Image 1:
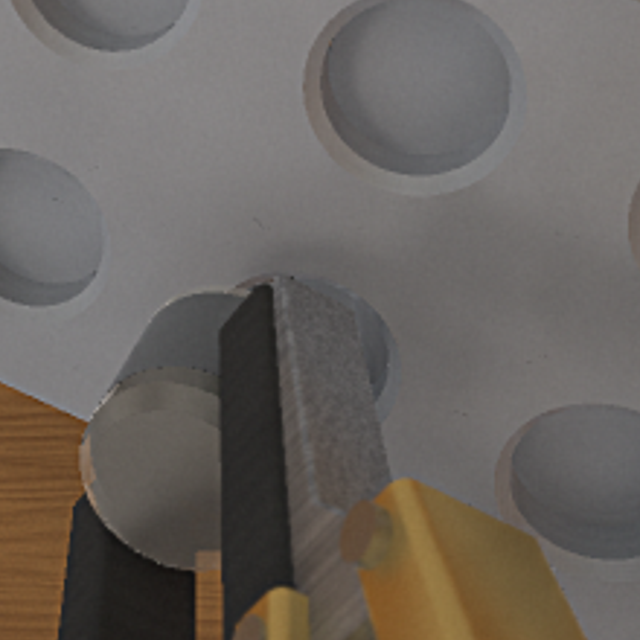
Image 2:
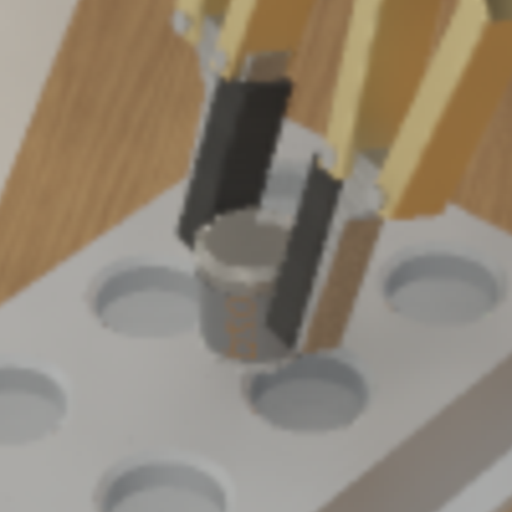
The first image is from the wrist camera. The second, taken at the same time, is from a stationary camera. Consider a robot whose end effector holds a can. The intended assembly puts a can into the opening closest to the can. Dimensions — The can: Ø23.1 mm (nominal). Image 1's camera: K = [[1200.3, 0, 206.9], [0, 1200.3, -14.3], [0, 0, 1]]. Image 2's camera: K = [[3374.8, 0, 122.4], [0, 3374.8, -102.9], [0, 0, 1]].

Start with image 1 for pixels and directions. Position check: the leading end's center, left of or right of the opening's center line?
left

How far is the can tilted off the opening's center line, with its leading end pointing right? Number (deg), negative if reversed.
1

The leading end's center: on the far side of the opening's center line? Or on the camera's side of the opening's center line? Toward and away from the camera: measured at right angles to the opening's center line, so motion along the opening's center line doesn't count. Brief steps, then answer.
Image 1: leading end at (232, 361), opening at (299, 362)
Image 2: leading end at (258, 340), opening at (308, 386)
Let g be the gap along the axis, d the offset away from image 1's camera, and s the offset to the right in image 1
s ≈ -8.4 mm
In image 1 it looks 2.7 mm out along the axis: 0.57 g + 0.82 d + 0.03 s = 2.7
In image 2 it looks 8.8 mm out along the axis: 0.75 g - 0.41 d + 0.52 s = 8.8
Solving: g = 14.1 mm, d = -6.2 mm
So: camera's side
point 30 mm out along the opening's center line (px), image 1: (254, 509)
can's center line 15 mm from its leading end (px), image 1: (201, 429)
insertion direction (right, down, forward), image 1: [0.25, -0.28, 0.93]
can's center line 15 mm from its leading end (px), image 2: (254, 282)
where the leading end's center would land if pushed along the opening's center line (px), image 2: (258, 394)
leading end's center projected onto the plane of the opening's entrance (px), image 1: (255, 302)
